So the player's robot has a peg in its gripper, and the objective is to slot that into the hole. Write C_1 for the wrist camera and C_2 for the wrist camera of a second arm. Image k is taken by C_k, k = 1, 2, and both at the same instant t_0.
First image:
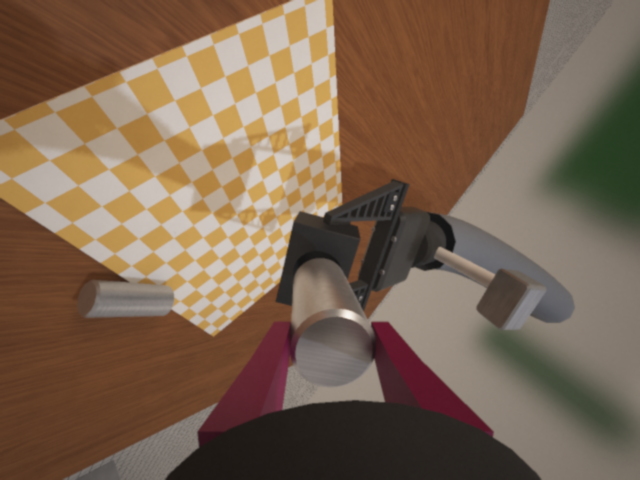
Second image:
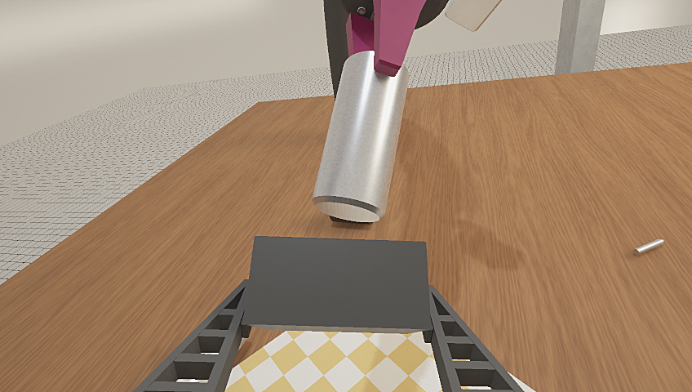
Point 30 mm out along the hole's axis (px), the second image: [341, 185]
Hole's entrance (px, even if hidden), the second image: [338, 252]
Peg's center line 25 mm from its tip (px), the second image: [358, 159]
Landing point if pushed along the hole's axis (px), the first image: [321, 270]
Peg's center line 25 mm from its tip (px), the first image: [322, 299]
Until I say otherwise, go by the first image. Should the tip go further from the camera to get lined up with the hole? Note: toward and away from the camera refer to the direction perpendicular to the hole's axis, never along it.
Yes
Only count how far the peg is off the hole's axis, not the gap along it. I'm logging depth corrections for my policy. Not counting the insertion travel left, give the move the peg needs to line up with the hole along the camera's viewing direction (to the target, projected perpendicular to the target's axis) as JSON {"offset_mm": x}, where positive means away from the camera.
{"offset_mm": 3}
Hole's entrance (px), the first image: [317, 273]
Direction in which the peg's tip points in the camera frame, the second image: [-0.19, 0.94, -0.29]
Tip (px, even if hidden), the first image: [319, 282]
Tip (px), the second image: [347, 212]
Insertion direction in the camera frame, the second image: [-0.03, 0.92, -0.39]
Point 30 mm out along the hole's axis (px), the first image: [313, 297]
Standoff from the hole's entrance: 17 mm
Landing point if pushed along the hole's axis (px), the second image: [346, 251]
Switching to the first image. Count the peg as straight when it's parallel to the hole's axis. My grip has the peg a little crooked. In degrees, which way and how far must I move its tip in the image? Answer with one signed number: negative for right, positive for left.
-7.1°
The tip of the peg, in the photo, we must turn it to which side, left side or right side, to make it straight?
right
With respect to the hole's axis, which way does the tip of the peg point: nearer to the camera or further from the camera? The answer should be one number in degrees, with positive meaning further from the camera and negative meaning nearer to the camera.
9.0
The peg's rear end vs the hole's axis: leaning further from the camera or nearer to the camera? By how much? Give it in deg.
9.0° nearer
